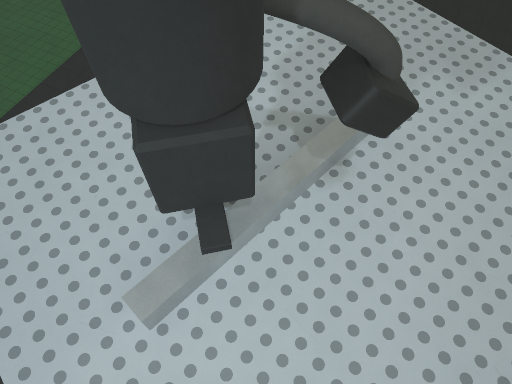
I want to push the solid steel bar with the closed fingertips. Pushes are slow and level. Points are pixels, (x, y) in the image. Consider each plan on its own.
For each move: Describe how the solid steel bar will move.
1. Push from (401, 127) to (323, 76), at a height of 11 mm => It slides, and turns counterclockwise by about 25° (seen from above).
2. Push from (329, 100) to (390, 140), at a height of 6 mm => It slides, and turns clockwise by about 20° (seen from above).
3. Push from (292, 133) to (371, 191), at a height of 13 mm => It slides, and turns clockwise by about 30° (seen from above).
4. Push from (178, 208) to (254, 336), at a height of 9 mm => It slides, and turns counterclockwise by about 30° (seen from above).
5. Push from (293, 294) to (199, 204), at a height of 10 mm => It slides, and turns clockwise by about 25° (seen from above).
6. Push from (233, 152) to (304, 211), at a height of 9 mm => It slides, and turns clockwise by about 20° (seen from above).
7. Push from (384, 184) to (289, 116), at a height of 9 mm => It slides, and turns counterclockwise by about 25° (seen from above).
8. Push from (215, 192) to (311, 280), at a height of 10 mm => It slides, and turns counterclockwise by about 35° (seen from above).
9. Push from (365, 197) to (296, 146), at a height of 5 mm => It slides, and turns counterclockwise by about 20° (seen from above).
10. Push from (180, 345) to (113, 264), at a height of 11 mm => It slides, and turns clockwise by about 20° (seen from above).
